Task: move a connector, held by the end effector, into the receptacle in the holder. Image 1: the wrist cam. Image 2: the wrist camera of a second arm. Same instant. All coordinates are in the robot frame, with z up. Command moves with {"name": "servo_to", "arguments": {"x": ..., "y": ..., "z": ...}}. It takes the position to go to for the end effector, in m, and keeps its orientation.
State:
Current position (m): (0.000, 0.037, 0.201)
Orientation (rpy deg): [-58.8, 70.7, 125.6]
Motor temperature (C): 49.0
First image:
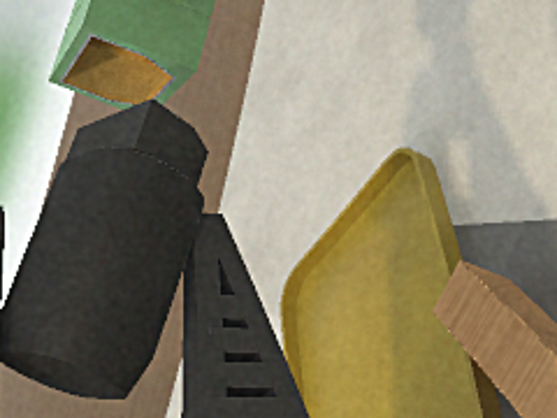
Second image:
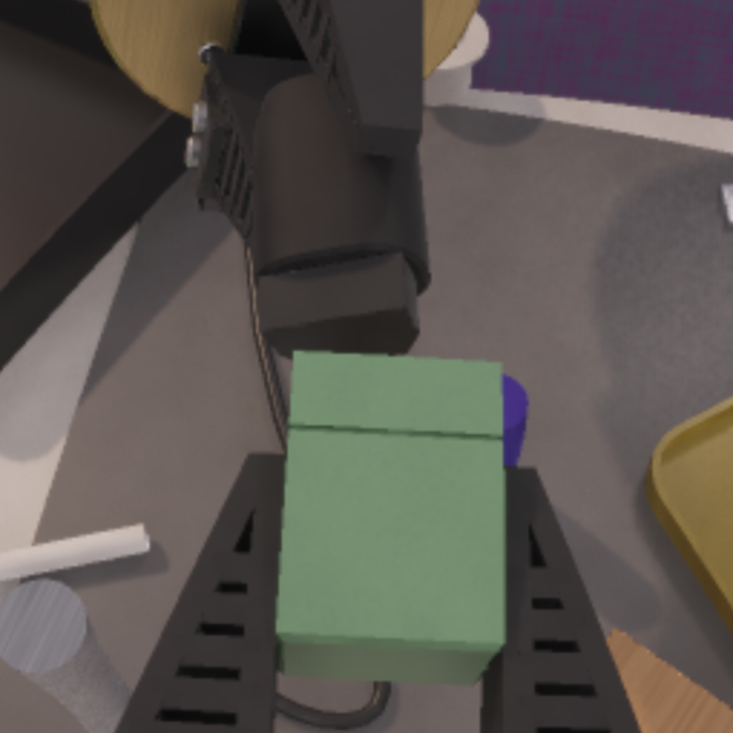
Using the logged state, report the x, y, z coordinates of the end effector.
(0.000, 0.037, 0.201)
